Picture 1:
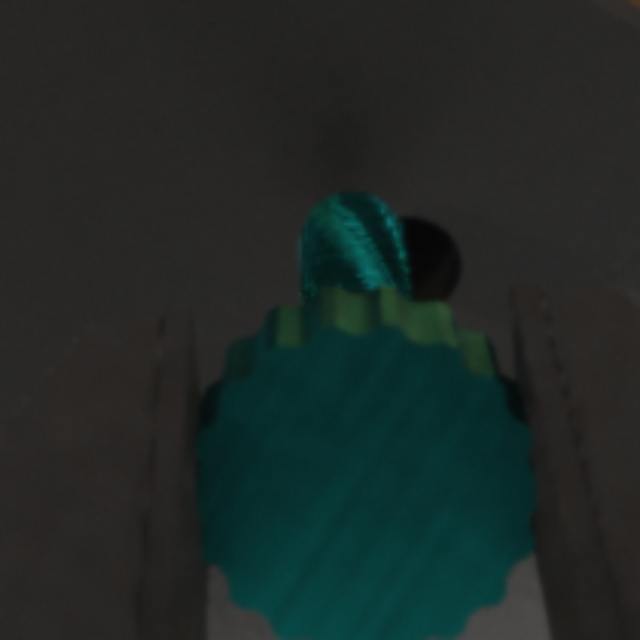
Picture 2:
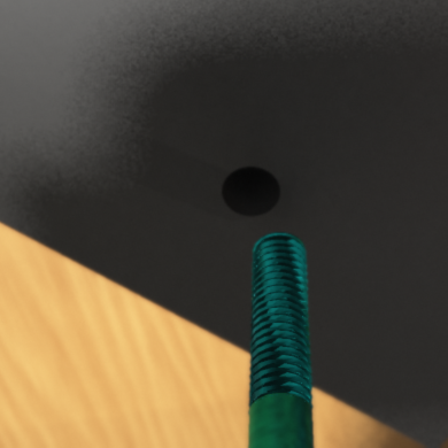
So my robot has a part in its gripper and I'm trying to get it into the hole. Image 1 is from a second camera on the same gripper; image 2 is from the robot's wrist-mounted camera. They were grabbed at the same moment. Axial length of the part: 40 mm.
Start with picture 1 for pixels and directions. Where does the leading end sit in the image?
(351, 238)
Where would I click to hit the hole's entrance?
(406, 266)
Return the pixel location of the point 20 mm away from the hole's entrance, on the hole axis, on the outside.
(427, 424)
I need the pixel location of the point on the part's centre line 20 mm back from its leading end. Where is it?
(356, 341)
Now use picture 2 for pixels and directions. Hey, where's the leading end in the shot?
(279, 249)
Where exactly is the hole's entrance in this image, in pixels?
(251, 191)
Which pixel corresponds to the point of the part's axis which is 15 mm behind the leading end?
(280, 362)
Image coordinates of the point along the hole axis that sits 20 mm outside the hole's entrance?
(244, 308)
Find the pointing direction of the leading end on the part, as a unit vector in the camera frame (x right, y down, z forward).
[-0.02, -0.57, 0.82]
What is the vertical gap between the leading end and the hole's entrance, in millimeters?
5.0
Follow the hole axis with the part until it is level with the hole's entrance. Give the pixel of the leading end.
(279, 223)
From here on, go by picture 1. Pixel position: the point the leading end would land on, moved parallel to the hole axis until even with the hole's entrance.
(349, 204)
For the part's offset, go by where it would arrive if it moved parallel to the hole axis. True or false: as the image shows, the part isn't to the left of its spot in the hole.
False
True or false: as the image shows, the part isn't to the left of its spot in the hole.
False
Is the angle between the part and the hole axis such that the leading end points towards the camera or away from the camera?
Away
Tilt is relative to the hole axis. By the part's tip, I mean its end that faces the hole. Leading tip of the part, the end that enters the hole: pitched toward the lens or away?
Away
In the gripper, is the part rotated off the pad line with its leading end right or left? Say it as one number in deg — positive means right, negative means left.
1
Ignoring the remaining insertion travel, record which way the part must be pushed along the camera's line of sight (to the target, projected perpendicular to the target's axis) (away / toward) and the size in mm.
Away, 4.5 mm
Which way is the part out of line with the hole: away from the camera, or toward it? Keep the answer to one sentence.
It is out of line toward the camera.
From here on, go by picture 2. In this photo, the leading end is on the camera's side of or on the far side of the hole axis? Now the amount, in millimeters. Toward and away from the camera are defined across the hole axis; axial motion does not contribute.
4.3 mm to the far side
